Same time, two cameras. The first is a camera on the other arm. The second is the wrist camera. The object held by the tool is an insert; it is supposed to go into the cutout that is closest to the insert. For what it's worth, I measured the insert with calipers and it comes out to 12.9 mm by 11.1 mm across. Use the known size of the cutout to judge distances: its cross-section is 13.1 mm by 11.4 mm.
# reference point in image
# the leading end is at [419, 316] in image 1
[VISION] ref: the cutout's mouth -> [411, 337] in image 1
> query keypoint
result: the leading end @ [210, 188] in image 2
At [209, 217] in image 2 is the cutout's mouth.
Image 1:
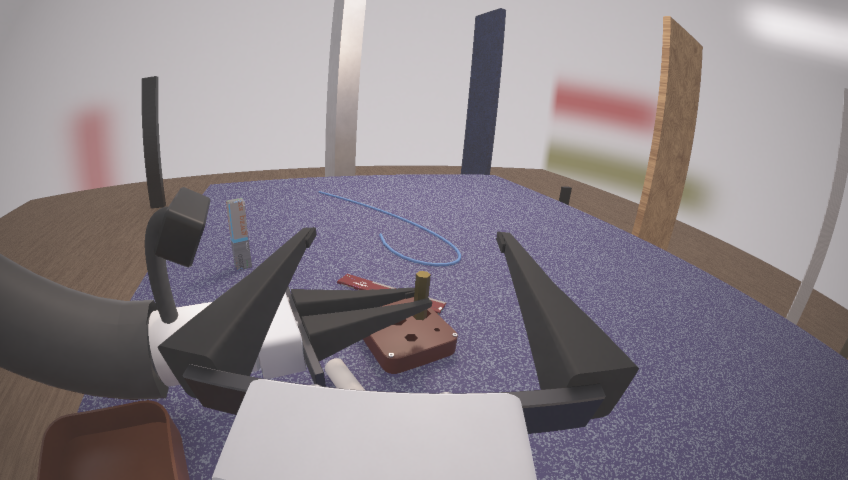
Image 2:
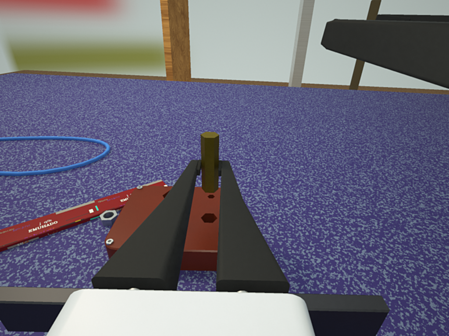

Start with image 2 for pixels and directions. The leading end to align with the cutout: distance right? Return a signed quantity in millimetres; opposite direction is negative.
-1.0
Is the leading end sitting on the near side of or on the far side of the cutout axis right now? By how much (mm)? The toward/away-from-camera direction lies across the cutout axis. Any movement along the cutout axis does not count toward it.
6.9 mm to the far side
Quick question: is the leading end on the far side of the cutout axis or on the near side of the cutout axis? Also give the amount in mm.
6.9 mm to the far side
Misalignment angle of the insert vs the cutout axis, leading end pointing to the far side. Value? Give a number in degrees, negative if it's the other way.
0
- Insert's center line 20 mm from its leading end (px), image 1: [421, 298]
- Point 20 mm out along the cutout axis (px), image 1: [412, 320]
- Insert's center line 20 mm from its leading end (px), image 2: [210, 165]
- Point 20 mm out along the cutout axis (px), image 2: [208, 197]
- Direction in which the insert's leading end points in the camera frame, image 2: [-0.02, 0.88, 0.48]
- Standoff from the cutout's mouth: 22.9 mm
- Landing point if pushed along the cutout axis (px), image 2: [210, 212]
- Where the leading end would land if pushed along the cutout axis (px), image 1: [417, 336]
